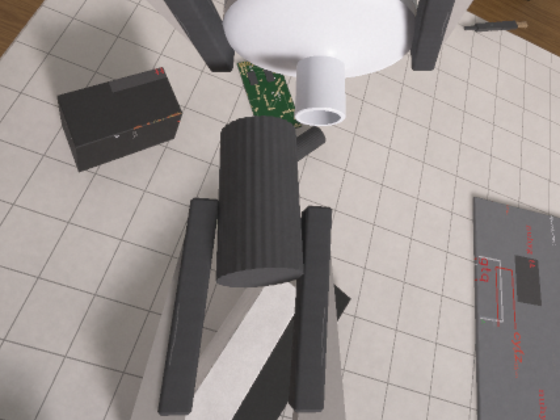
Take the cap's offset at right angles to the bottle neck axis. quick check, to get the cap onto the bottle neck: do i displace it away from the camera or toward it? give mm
toward the camera, 6 mm
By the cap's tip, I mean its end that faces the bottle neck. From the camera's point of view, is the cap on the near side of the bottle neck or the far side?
The far side.
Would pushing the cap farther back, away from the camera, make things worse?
Yes
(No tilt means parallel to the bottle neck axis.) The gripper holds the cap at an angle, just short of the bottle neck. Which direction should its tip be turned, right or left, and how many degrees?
Right, 4.9 degrees
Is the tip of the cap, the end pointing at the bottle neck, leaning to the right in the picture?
No
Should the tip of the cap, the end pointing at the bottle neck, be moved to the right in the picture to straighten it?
Yes
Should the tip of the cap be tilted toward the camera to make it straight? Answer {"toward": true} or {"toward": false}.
{"toward": true}
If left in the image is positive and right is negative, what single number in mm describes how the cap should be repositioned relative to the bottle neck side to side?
-13 mm
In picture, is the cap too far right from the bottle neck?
No
